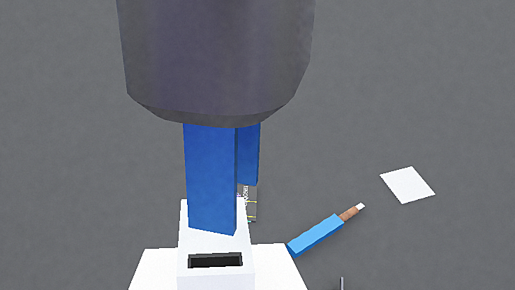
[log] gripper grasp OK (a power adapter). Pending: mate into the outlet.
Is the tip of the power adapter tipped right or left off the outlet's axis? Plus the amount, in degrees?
left, 1°
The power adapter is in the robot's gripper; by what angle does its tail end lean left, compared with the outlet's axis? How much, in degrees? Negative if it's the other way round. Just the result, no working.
-1
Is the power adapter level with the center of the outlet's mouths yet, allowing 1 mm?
no
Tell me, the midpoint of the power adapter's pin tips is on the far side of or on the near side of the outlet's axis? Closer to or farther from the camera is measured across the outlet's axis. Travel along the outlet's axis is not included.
near side
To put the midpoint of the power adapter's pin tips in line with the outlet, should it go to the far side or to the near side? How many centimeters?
far side, 0.08 cm
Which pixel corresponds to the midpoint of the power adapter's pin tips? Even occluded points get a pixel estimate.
(225, 204)
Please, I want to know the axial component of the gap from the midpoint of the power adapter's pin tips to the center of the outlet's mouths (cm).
0.56 cm
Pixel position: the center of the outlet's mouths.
(213, 232)
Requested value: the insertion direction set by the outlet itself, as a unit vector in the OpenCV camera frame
[0.03, 0.86, 0.51]
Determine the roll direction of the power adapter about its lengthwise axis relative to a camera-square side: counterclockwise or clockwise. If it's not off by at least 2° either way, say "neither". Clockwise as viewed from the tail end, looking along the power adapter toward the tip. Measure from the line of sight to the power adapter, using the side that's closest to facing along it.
clockwise
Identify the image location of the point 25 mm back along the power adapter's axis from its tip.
(226, 29)
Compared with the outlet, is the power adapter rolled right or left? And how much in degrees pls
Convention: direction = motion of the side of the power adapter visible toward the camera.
left, 20°
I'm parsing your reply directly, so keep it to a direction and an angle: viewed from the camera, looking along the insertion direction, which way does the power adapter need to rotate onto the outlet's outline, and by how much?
counterclockwise 20°
